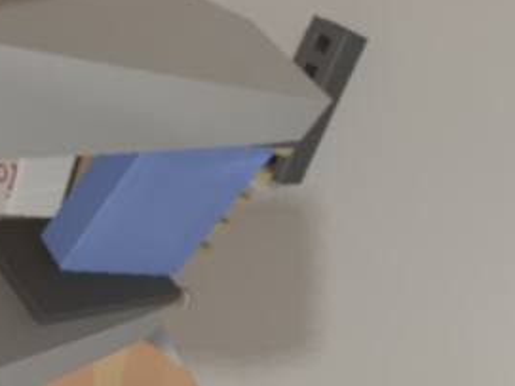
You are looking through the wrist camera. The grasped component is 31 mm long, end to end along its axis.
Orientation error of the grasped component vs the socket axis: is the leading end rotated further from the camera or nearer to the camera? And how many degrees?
5 degrees nearer

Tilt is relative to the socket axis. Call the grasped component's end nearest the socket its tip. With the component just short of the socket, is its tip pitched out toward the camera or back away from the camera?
Out toward the camera

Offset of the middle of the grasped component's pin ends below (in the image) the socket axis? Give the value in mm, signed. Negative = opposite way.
16

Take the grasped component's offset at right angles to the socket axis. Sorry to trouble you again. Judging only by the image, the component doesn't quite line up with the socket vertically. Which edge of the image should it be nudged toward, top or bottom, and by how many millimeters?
Top, 16 mm

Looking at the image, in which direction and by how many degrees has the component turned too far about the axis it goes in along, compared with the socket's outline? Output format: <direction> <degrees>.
clockwise 15

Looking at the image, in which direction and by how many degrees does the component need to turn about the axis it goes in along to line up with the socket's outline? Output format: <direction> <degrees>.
counterclockwise 15

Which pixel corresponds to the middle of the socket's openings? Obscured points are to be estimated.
(295, 99)

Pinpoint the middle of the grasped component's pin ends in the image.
(246, 199)

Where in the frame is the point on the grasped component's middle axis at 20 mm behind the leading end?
(160, 185)

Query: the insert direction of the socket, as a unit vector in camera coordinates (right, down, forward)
[0.29, -0.01, 0.96]

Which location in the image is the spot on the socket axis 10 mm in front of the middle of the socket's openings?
(265, 94)

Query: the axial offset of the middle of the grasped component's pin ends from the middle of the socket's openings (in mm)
15

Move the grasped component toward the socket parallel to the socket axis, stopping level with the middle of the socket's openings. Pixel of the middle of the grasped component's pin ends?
(292, 197)

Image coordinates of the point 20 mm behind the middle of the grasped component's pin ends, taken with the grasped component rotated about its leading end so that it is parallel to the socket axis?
(168, 204)
